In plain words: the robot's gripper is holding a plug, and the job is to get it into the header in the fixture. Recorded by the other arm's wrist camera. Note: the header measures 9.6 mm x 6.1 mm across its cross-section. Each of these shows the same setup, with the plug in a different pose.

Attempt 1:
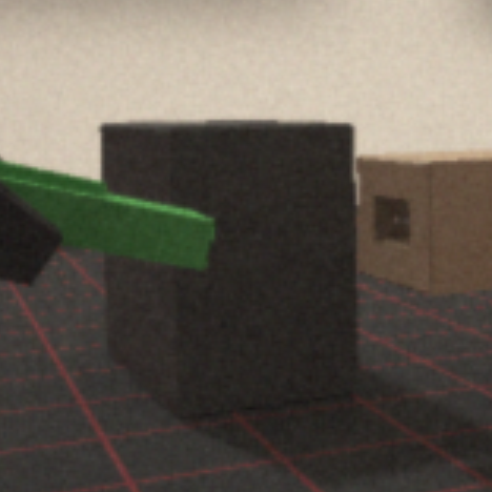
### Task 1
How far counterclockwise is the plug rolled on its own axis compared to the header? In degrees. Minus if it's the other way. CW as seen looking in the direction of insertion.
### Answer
-2
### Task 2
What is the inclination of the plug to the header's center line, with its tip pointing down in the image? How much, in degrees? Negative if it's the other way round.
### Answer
15
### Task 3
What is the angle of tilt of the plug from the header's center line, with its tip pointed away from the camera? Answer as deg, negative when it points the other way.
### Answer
0
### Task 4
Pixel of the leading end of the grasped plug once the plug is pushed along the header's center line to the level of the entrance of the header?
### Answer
(395, 225)

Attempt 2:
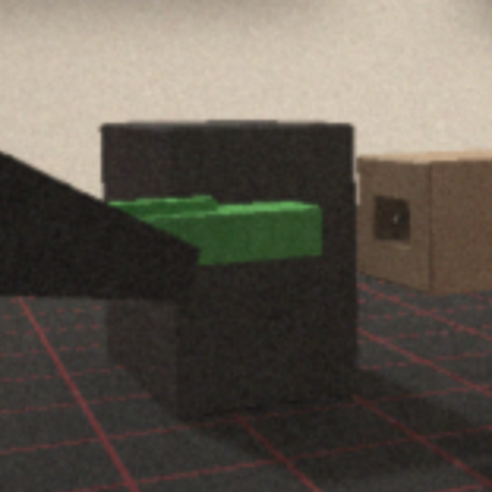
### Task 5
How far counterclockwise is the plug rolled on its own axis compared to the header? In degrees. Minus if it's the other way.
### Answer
0
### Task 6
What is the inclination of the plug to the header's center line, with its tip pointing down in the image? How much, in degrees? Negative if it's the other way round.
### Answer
0
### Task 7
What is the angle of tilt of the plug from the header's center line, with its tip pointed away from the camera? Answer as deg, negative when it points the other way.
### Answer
0
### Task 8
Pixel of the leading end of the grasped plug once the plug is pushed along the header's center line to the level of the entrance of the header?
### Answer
(390, 221)
